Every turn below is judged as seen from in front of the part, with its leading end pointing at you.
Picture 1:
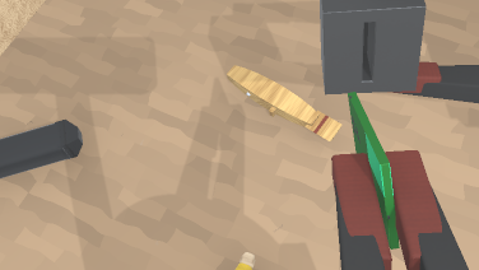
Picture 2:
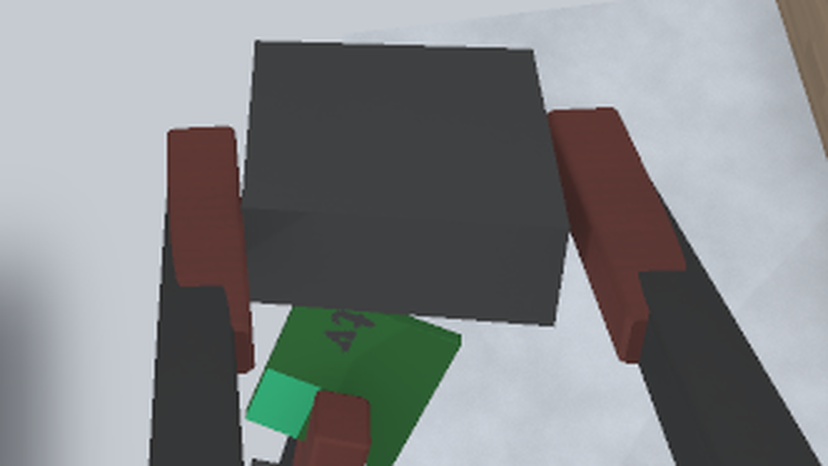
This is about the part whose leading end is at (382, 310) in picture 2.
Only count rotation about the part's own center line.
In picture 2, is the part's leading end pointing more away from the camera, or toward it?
toward
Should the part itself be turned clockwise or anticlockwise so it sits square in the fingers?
anticlockwise
